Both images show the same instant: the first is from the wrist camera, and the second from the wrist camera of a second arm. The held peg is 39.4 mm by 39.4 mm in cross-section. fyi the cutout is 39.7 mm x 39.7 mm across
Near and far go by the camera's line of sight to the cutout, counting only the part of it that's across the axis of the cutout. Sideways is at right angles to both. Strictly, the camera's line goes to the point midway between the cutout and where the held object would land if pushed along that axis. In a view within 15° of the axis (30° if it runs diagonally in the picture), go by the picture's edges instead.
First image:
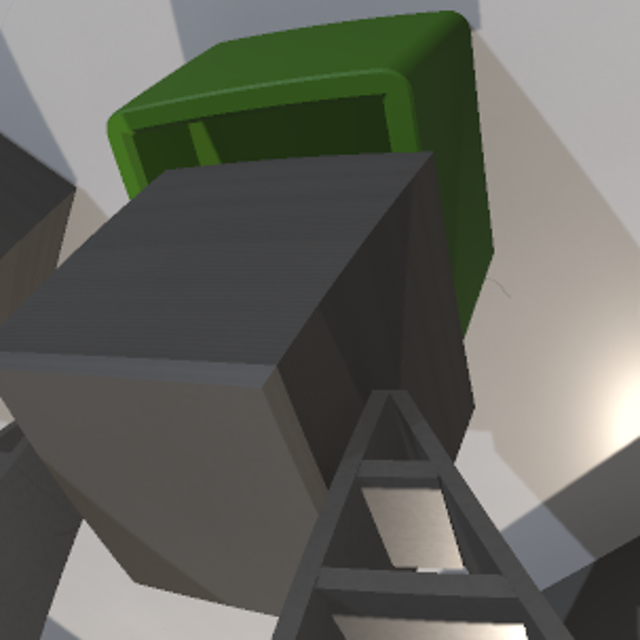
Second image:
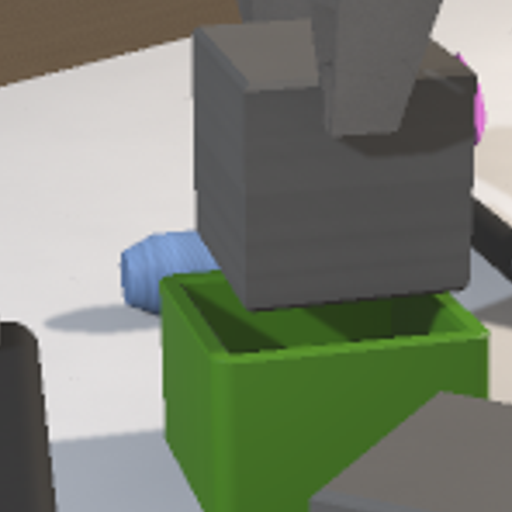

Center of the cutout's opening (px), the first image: [276, 245]
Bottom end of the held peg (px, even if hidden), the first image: [324, 285]
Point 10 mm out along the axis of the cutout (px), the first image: [246, 286]
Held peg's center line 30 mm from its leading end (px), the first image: [218, 443]
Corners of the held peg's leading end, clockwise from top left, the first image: [180, 172], [428, 157], [468, 394], [255, 379]
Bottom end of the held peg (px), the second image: [327, 263]
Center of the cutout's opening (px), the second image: [318, 303]
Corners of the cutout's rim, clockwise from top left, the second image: [182, 279], [392, 260], [464, 328], [233, 352]
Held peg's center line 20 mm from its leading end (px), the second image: [328, 156]
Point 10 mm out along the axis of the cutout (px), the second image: [317, 248]
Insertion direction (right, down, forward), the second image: [0.01, 0.95, 0.31]
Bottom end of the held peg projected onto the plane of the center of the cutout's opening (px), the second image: [327, 286]
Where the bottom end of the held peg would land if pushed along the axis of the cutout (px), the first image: [334, 267]
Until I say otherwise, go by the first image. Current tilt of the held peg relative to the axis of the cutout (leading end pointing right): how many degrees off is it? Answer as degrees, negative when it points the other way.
3
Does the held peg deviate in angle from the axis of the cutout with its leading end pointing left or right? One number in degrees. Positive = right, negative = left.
3
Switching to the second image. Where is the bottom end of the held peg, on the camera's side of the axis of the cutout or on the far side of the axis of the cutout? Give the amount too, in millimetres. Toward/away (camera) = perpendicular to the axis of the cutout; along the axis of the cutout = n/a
Far side, 9 mm
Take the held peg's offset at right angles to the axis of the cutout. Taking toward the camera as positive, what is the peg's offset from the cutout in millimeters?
-9 mm
